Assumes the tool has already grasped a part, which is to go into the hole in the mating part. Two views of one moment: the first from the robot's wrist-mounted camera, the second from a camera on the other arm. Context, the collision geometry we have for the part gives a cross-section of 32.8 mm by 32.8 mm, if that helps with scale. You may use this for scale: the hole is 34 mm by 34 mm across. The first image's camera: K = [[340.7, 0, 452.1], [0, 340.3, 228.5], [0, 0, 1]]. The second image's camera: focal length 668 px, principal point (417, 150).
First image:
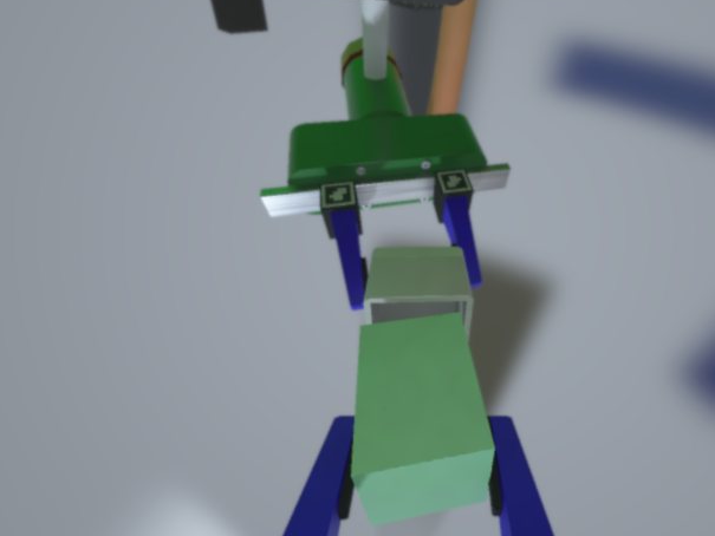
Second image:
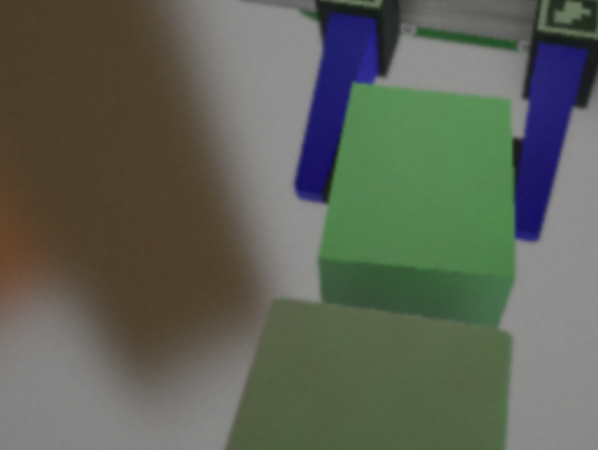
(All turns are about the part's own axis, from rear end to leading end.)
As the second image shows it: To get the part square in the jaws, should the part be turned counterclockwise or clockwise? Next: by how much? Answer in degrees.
Counterclockwise, 4°
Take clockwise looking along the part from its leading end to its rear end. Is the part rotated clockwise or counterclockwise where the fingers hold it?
Clockwise
